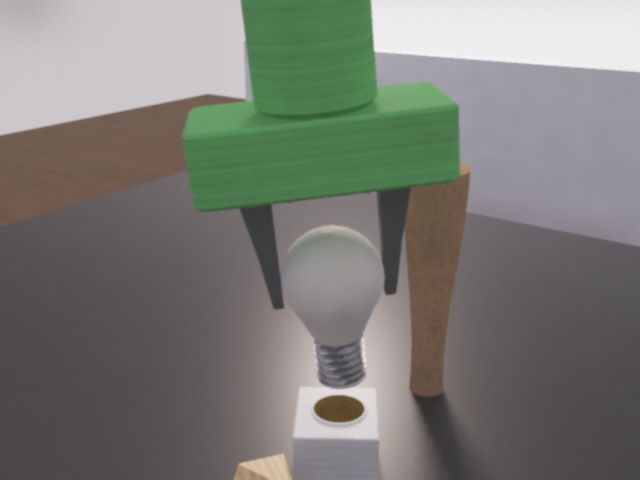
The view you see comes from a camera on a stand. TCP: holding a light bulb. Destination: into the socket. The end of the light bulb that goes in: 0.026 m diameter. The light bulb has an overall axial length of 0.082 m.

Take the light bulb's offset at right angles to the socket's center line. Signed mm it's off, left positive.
-1.4 mm

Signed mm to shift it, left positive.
1.4 mm

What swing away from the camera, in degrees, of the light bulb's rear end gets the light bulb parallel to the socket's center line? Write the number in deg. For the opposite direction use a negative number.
2.1

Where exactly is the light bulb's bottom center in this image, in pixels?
(341, 376)

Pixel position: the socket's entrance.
(339, 408)

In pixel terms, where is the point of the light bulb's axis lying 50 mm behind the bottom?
(333, 289)

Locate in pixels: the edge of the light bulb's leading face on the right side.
(364, 375)

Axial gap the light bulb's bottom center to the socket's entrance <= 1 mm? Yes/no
no

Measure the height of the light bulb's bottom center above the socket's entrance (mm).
19.0 mm

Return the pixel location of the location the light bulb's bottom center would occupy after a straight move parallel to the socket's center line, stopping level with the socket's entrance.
(341, 408)
